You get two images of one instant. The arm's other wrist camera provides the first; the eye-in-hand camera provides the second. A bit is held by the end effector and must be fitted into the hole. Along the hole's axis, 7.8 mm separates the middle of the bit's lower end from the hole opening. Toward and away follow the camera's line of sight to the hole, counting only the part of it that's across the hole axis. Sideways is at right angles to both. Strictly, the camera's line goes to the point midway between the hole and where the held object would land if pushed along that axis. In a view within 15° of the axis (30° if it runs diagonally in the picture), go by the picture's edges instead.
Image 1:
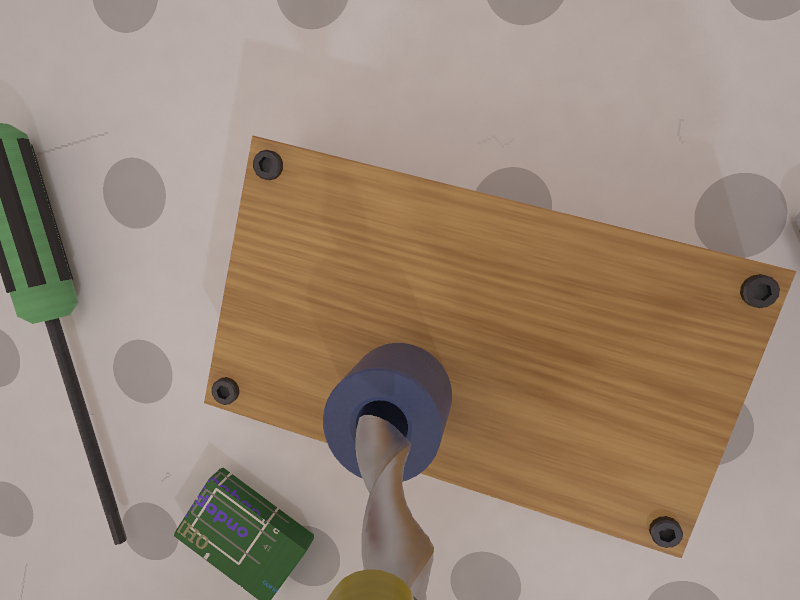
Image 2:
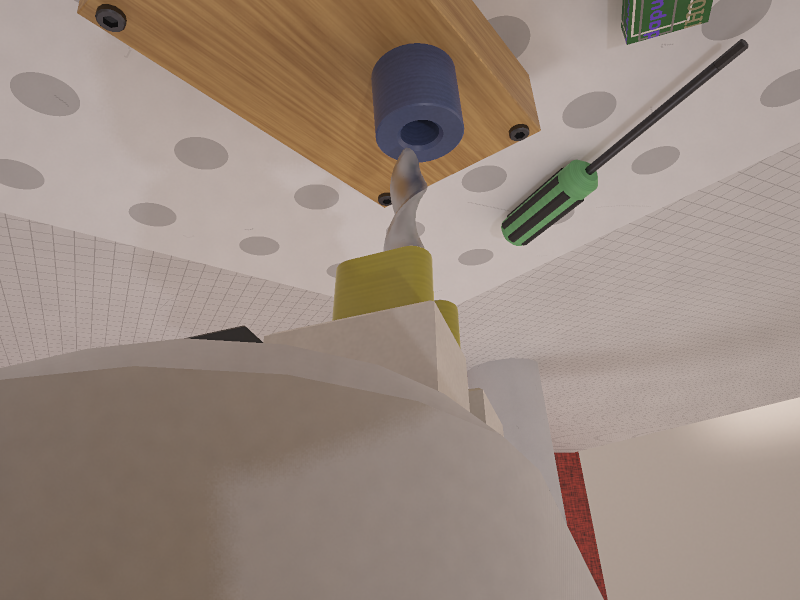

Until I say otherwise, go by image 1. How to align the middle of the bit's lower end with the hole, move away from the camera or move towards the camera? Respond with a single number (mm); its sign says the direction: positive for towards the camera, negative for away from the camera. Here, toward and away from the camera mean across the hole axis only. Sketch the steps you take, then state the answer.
Image 1: leading end at (381, 430), hole at (380, 427)
Image 2: leading end at (410, 162), hole at (420, 135)
Let g be the gap along the axis, d the offset away from image 1's camera, and s the offset to the right in image 1
s ≈ 0.3 mm
In image 1 it looks 0.4 mm out along the axis: 0.43 g + 0.9 d = 0.4
In image 2 it looks 6.4 mm out along the axis: 0.77 g - 0.18 d - 0.61 s = 6.4
Solving: g = 7.8 mm, d = -3.3 mm
Final answer: -3.3

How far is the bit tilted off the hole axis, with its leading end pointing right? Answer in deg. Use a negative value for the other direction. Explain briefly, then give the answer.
Leading end at (381, 430)
30 mm back along its center line: (398, 553)
If it were straight, that would be at (330, 520)
The difference has a component of 76.4 px right
At about 7.74 px/mm, that's 76.4 / 7.74 = 9.9 mm
Its back end leans asin(9.9 / 30) = 19° that way, so its leading end points left
Final answer: -19

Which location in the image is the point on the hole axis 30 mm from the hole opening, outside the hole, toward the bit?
(334, 507)

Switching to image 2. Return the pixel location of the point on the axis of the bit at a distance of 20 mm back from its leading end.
(407, 211)

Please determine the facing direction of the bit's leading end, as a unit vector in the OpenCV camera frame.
[0.05, -0.75, 0.66]

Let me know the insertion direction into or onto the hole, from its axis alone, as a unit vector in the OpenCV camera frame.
[-0.08, -0.91, 0.40]

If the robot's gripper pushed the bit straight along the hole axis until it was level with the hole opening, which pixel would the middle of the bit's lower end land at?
(408, 139)

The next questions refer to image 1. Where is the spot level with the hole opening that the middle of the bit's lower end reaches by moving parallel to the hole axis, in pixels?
(389, 414)

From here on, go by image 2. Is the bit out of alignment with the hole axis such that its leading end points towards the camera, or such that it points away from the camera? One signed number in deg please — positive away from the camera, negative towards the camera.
18

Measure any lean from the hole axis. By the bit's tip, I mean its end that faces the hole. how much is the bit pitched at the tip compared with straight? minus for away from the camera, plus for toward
-18°
